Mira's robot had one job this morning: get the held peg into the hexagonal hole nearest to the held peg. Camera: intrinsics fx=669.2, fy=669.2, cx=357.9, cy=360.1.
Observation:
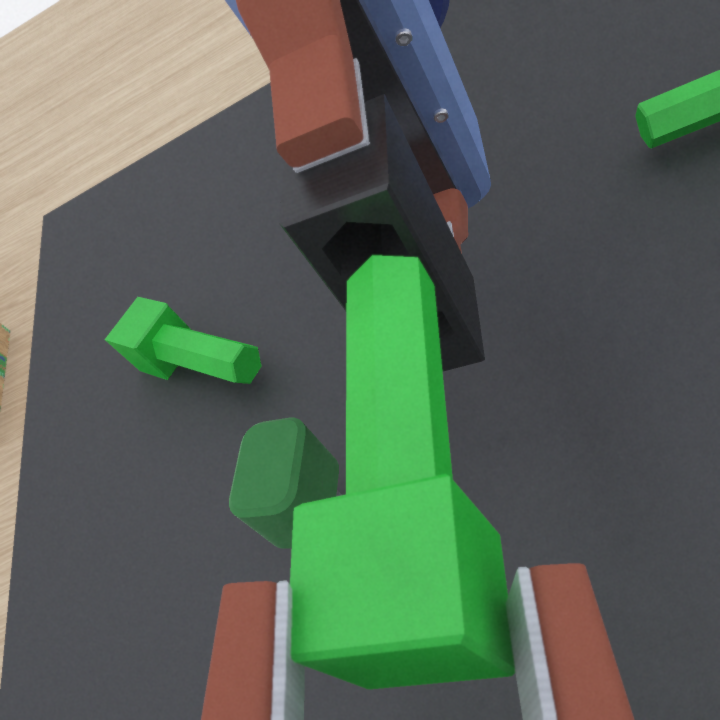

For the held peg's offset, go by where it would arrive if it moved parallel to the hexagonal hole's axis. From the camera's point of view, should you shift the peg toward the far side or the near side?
The near side

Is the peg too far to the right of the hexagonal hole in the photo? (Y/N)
Y
